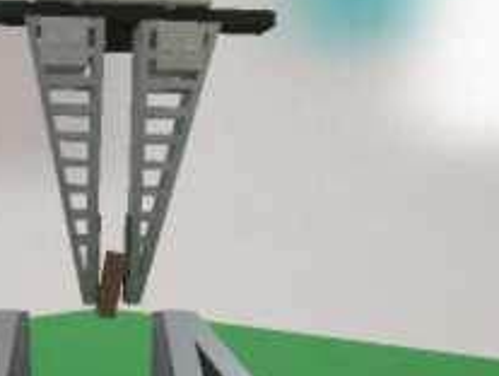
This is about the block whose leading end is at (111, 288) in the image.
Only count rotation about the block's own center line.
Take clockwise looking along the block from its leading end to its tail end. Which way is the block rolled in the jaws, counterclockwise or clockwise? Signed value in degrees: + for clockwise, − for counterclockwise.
10.2
